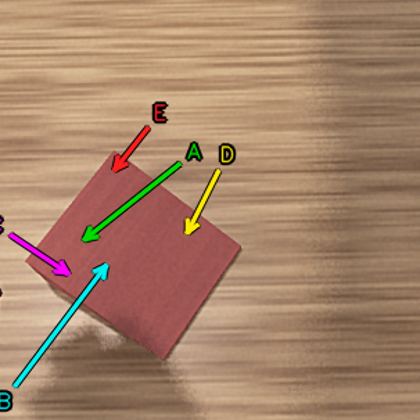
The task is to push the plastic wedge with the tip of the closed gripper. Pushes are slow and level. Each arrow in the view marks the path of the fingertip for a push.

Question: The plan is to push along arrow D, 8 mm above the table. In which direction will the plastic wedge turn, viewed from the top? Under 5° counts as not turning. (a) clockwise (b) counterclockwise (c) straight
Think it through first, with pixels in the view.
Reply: The push goes from [218, 171] to [187, 232].
In the view, it goes mostly down.
The center of mass is at [124, 247].
The push's line passes right of the center of mass.
Pushing down, right of the center of mass, turns it clockwise.
Answer: a
